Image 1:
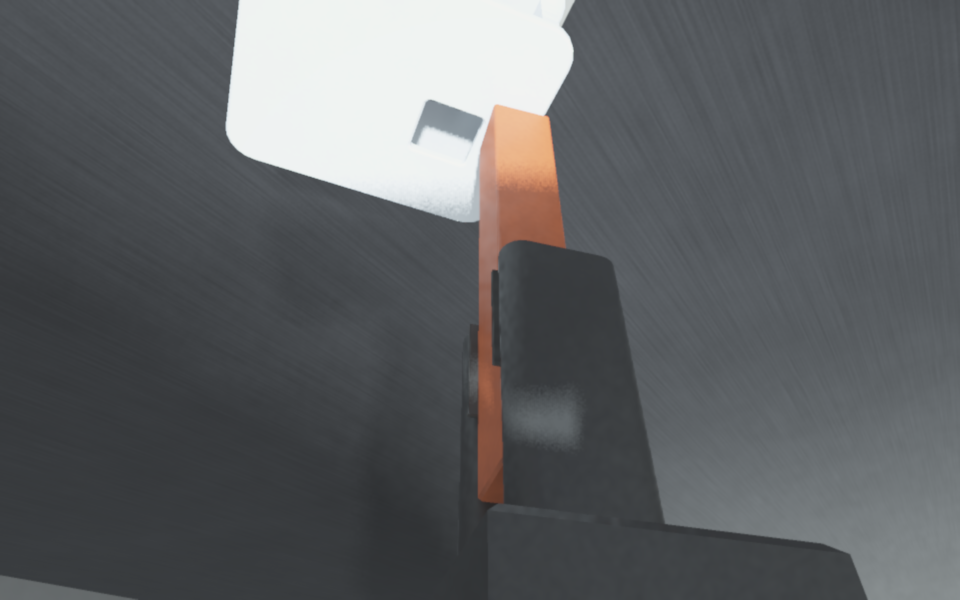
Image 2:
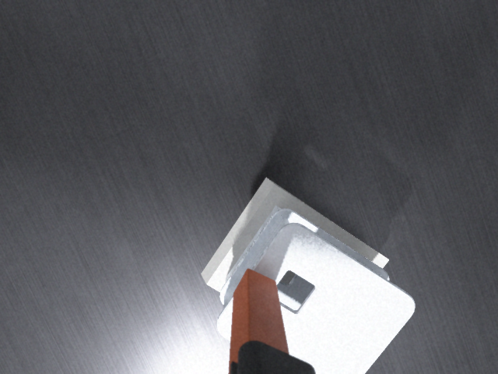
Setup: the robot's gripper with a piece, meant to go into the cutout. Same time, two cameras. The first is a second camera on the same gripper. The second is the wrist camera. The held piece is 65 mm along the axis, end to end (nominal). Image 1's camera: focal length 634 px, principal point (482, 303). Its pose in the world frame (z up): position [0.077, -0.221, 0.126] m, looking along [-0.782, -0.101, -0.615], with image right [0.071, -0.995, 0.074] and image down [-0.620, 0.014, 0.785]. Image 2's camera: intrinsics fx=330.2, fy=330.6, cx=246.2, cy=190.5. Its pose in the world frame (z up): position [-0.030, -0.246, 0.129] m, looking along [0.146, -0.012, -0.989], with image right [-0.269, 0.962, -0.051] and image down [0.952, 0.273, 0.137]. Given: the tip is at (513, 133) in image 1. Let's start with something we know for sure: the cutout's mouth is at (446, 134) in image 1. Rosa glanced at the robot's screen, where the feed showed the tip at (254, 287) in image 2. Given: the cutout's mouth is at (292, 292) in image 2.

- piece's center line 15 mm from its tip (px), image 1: (516, 187)
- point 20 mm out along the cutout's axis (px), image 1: (439, 212)
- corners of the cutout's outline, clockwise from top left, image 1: (426, 99), (485, 120), (463, 166), (408, 148)
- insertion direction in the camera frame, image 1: [0.01, -0.76, 0.64]
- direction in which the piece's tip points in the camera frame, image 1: [0.00, -0.74, 0.67]
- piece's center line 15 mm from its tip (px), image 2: (256, 318)
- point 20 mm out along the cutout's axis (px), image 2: (306, 333)
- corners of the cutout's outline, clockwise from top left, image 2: (288, 269), (317, 287), (297, 314), (268, 297)
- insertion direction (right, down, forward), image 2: [-0.03, -0.19, 0.98]
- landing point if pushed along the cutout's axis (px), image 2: (254, 286)
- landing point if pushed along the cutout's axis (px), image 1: (513, 132)
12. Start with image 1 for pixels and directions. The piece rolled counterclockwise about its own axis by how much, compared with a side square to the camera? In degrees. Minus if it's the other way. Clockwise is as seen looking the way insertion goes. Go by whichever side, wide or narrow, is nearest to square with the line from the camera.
-21
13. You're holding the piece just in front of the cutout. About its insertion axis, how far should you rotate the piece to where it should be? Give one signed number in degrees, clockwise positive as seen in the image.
+6°
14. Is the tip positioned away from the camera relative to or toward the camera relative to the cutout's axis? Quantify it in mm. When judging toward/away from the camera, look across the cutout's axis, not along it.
toward, 0.8 mm
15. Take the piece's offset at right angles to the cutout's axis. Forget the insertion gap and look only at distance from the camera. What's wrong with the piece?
Too close to the camera.
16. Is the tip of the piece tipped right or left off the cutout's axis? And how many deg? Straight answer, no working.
left, 1 degree
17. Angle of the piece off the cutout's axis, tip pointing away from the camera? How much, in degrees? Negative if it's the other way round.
2
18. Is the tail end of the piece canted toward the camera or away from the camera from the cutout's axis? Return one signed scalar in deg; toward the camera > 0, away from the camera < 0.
2
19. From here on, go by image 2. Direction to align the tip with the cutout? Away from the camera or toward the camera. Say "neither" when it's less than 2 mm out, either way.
away
